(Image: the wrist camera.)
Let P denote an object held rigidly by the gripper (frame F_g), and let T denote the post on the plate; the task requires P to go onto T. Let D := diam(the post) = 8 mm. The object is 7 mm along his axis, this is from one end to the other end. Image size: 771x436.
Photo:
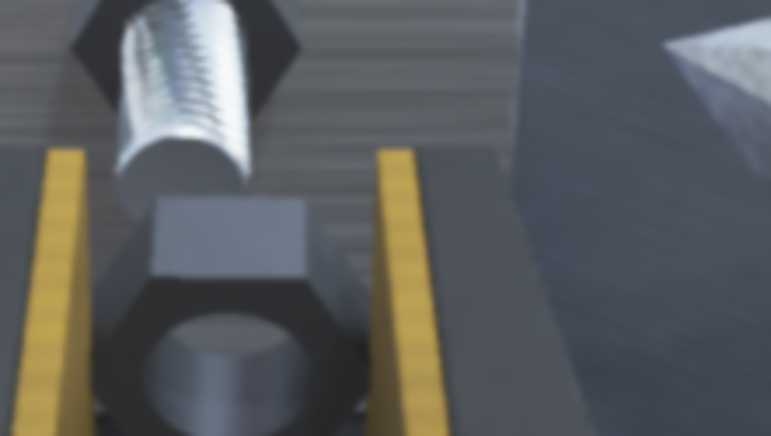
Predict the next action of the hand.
Tilt the object's rear end 2° toward the camera, pivoting on its leading end. Move the object 2.8 mm left and 2.4 mm away from the camera. Then push it straight on.

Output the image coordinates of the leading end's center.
(230, 294)

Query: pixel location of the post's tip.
(181, 187)

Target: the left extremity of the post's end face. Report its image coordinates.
(115, 186)

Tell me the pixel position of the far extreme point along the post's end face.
(181, 242)

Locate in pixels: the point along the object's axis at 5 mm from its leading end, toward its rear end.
(229, 356)

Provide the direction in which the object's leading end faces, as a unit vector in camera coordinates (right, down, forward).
[0.02, -0.56, 0.83]

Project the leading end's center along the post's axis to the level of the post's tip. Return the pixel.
(230, 153)

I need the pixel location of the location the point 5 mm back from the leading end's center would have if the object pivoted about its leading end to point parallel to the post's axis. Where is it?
(230, 353)

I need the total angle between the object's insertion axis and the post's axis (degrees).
2°
